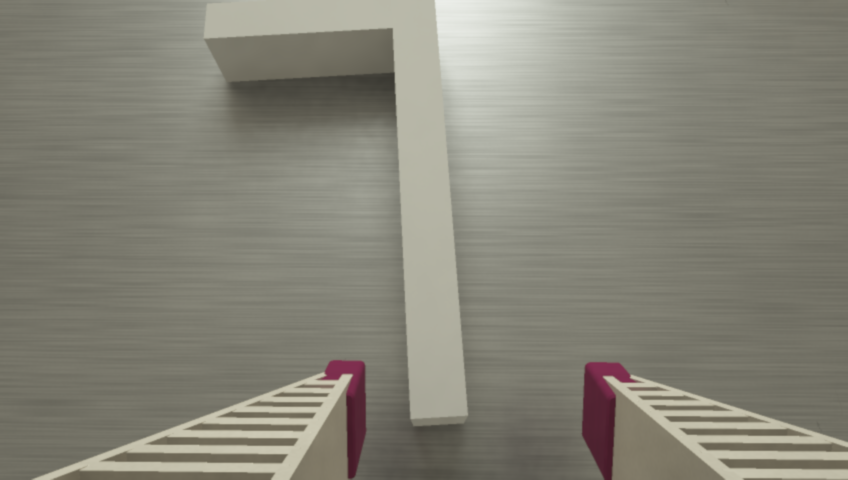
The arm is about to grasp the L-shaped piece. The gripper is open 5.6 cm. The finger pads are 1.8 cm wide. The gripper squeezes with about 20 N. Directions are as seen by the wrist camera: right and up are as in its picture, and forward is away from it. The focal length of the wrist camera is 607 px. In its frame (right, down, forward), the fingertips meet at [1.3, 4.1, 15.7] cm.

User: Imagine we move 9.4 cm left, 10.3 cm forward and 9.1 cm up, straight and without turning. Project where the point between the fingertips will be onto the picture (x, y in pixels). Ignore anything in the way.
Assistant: [233, 123]

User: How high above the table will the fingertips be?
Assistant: -1.6 cm

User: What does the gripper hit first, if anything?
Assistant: The L-shaped piece
